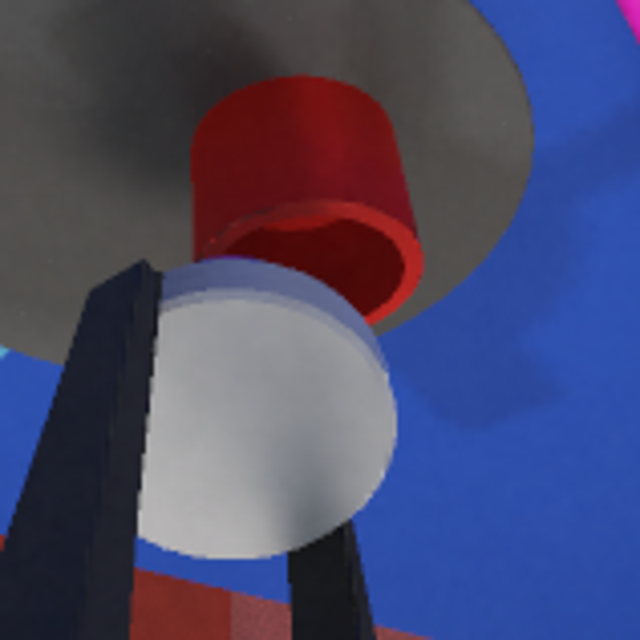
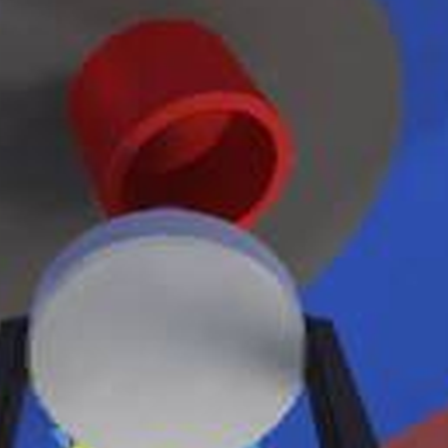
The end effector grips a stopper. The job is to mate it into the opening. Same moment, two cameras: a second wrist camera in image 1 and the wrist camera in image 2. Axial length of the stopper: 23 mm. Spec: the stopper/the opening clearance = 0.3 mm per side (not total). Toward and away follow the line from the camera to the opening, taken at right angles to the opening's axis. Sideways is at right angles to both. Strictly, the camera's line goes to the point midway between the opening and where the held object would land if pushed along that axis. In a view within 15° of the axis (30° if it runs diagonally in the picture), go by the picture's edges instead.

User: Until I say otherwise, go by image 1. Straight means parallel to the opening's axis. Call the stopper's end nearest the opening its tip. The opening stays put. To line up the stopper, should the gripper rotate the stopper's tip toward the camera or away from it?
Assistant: Rotate the tip 21° toward the camera.
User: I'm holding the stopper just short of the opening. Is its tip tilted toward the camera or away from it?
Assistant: Away from the camera.
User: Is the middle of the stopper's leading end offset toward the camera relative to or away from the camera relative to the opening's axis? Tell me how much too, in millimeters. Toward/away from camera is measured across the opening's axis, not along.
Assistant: 4.7 mm toward
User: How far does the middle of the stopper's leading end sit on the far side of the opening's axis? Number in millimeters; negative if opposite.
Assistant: -4.7
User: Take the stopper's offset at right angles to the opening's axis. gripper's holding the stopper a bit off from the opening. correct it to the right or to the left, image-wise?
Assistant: to the right
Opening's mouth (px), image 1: [308, 277]
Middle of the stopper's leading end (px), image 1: [231, 327]
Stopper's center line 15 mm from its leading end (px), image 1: [231, 394]
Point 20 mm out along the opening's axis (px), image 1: [322, 389]
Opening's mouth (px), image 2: [200, 178]
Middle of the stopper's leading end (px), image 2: [166, 268]
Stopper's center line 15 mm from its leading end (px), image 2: [166, 325]
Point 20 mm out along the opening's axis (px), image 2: [241, 251]
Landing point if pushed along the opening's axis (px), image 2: [147, 226]
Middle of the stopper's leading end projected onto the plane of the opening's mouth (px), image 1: [228, 266]
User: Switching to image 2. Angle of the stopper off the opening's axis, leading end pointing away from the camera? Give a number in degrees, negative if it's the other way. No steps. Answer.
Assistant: 16
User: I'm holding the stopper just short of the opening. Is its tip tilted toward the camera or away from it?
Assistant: Away from the camera.
